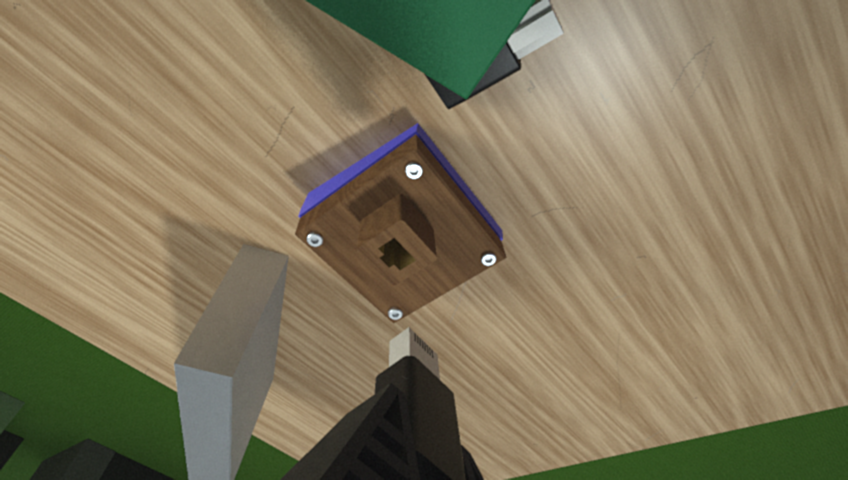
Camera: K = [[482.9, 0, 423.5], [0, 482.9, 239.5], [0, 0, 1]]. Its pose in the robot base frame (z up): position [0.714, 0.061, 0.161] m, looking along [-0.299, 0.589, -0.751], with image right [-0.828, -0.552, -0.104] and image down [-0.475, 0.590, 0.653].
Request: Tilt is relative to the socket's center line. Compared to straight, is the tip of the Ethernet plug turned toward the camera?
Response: No

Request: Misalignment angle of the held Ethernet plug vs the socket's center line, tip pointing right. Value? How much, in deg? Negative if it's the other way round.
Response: 0

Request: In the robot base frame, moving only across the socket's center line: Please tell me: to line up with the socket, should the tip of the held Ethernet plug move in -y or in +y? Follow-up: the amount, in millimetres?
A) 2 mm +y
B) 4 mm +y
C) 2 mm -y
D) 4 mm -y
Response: B

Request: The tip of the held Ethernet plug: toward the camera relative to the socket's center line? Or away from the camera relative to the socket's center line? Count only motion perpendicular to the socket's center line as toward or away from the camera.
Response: Toward

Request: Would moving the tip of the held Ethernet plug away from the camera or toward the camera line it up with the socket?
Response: Away

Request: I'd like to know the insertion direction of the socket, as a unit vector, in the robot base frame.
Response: [0.06, 0.17, -0.98]

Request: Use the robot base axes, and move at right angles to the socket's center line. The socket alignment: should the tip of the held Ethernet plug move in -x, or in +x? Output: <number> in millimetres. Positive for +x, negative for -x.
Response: 2

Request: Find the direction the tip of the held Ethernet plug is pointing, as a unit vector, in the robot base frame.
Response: [-0.04, 0.31, -0.95]

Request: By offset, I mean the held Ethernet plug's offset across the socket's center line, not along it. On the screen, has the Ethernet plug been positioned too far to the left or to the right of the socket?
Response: It has been positioned too far to the right.

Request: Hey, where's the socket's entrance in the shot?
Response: (397, 254)

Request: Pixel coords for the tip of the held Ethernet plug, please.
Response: (413, 347)

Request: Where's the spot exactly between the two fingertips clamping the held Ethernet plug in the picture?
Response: (410, 433)

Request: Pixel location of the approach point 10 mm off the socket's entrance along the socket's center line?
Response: (397, 272)

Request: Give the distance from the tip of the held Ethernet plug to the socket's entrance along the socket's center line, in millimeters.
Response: 45

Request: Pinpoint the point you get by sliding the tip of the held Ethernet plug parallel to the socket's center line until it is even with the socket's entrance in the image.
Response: (410, 248)

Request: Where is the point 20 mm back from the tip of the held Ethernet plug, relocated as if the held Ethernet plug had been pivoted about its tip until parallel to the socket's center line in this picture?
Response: (416, 412)
